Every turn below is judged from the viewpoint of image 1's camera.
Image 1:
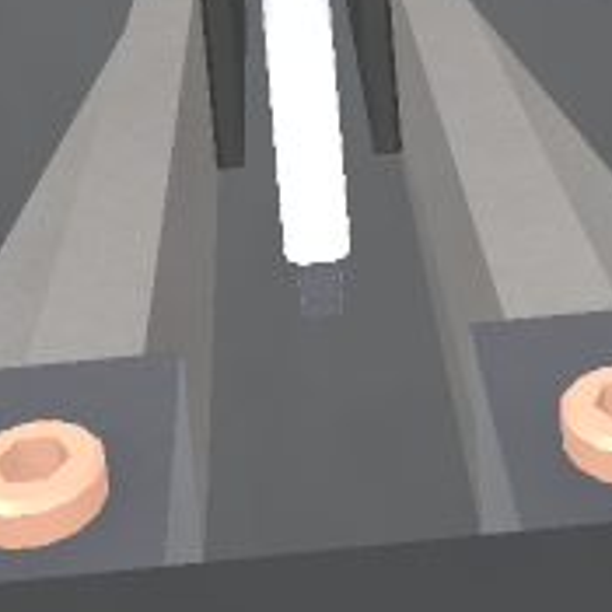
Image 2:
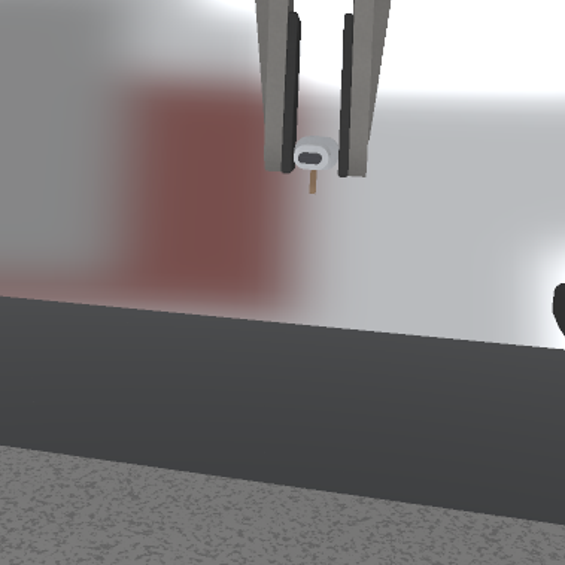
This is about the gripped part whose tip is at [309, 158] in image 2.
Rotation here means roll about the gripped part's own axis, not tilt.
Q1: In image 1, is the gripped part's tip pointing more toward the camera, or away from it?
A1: Away
